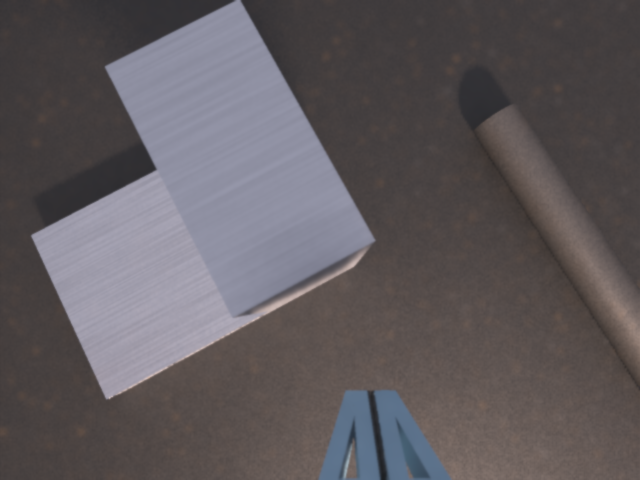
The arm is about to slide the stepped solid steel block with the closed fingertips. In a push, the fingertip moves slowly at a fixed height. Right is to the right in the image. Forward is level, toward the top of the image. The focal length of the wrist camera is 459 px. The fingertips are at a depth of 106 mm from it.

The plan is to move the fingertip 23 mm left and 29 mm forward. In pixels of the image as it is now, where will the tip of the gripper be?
[272, 271]

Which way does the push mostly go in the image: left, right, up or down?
up

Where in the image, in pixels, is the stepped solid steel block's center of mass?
[232, 213]

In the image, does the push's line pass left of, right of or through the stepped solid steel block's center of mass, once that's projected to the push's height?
Through it

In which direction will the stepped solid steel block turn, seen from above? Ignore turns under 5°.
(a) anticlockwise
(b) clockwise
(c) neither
c
